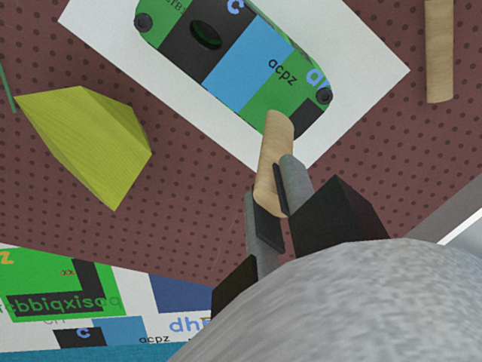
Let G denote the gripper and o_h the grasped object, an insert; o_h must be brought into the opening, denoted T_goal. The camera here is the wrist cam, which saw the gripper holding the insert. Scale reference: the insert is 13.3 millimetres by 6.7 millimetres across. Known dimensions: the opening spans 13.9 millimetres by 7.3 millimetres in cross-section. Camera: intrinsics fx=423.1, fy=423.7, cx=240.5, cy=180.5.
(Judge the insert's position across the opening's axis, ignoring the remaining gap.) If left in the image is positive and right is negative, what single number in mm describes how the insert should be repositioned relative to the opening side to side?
+29 mm
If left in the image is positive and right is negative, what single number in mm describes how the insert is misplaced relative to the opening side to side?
-29 mm
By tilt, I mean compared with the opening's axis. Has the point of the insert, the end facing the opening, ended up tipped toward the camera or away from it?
Toward the camera
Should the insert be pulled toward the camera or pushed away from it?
pulled
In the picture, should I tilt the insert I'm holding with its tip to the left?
Yes
